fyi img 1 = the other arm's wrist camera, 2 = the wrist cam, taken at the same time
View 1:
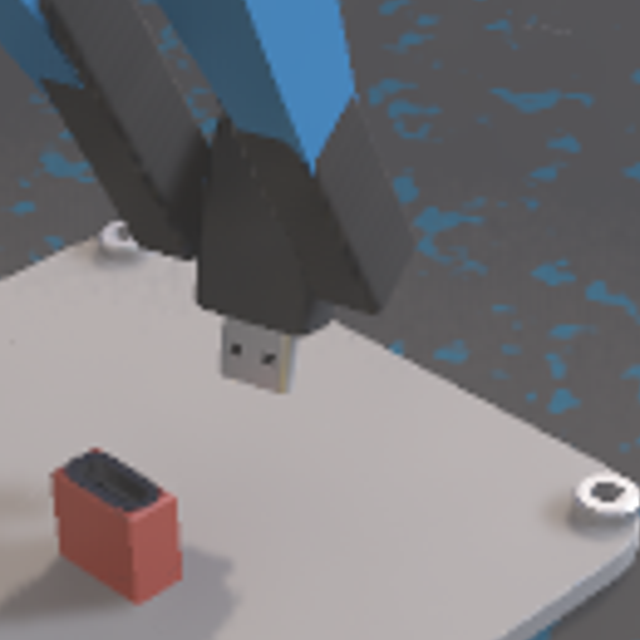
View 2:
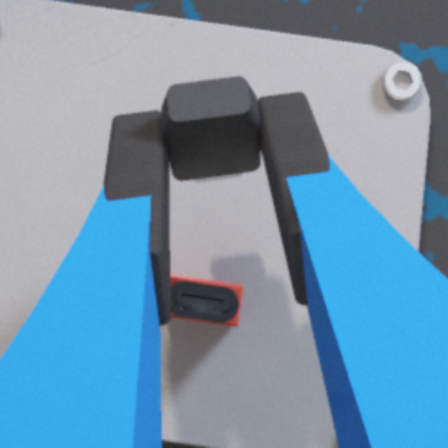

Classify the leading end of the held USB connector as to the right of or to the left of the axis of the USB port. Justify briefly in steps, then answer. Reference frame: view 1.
Tip at (255, 383), USB port at (112, 481)
Gap along the axis ≈ 1.4 mm
Pushed straight in, it lands at (256, 395)
Its miss has a component of 150.6 px right
Scale that way ≈ 10.52 px/mm
Offset = 150.6 / 10.52 = 14.3 mm
So: right
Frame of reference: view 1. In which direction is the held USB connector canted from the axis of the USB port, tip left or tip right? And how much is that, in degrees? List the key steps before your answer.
Tip at (255, 383)
10 mm back along its center line: (265, 285)
If it were straight, that would be at (250, 296)
The difference has a component of 17.1 px right
At about 10.49 px/mm, that's 17.1 / 10.49 = 1.6 mm
Its tail end leans asin(1.6 / 10) = 9° that way, so its tip points left
So: left, 9°
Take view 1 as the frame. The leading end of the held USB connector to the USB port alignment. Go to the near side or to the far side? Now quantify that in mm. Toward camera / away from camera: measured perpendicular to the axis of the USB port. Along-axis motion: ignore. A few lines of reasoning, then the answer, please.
Tip at (255, 383), USB port at (112, 481)
Gap along the axis ≈ 1.4 mm
Pushed straight in, it lands at (256, 395)
Its miss has a component of 74.0 px to the far side
Scale that way ≈ 6.08 px/mm
Offset = 74.0 / 6.08 = 12.2 mm
So: near side, 12.2 mm
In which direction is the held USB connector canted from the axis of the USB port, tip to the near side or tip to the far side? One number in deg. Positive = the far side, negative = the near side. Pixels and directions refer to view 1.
-13
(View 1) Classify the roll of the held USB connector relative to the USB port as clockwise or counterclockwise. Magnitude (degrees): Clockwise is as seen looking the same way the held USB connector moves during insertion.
counterclockwise, 15°
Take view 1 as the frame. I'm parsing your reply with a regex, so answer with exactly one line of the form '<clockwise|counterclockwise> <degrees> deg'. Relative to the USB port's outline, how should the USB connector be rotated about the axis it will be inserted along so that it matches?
clockwise 15 deg
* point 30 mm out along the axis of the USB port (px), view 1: (83, 203)
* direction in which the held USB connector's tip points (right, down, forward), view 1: [-0.11, 0.94, 0.33]
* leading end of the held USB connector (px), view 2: (217, 172)
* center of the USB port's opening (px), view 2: (202, 301)
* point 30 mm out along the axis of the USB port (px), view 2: (197, 316)
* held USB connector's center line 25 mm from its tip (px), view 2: (209, 108)
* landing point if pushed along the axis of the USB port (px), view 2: (217, 173)
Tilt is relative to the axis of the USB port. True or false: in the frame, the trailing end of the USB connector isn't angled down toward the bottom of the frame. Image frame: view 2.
True
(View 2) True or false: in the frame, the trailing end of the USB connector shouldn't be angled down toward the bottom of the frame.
False
